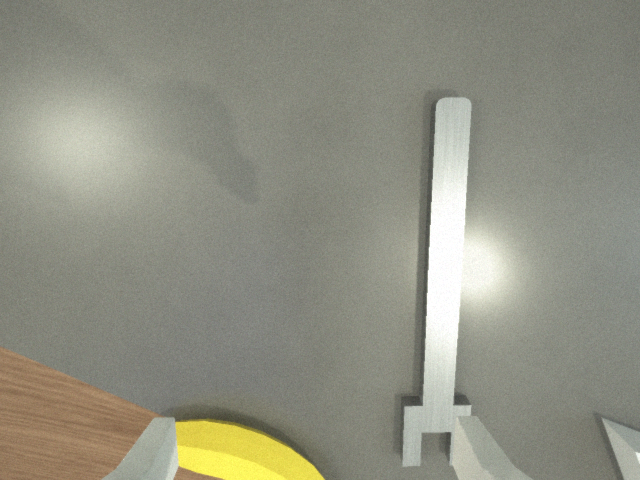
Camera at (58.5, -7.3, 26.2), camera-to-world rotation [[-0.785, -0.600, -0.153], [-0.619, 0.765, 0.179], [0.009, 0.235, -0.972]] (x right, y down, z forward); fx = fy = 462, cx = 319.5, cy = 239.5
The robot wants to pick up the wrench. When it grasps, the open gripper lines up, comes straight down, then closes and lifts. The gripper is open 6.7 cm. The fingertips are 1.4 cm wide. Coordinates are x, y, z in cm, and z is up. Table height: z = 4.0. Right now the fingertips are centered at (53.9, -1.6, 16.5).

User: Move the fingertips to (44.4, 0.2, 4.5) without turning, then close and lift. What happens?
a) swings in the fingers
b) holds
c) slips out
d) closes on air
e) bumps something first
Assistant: b
